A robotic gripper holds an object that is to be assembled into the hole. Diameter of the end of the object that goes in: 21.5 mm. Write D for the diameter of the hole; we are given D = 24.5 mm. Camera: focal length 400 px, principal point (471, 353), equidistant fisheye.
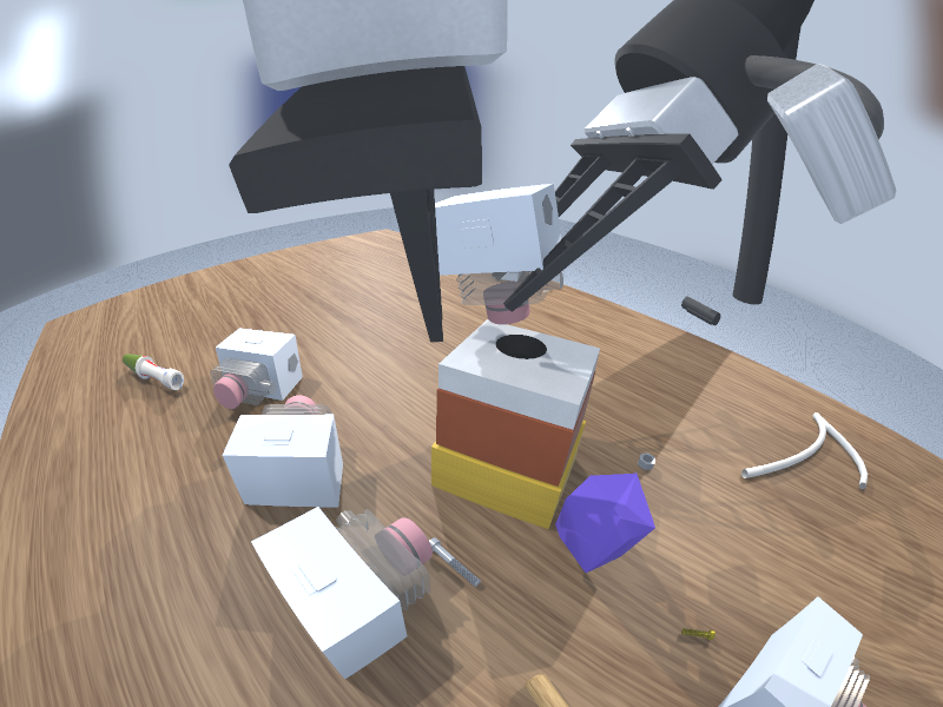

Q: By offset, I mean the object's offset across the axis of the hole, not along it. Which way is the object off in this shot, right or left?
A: It's off to the left.
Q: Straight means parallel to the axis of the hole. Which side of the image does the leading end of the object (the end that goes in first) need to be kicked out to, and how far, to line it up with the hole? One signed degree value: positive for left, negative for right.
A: 14°
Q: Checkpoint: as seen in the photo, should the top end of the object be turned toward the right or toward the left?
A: right
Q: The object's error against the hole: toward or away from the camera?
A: Away
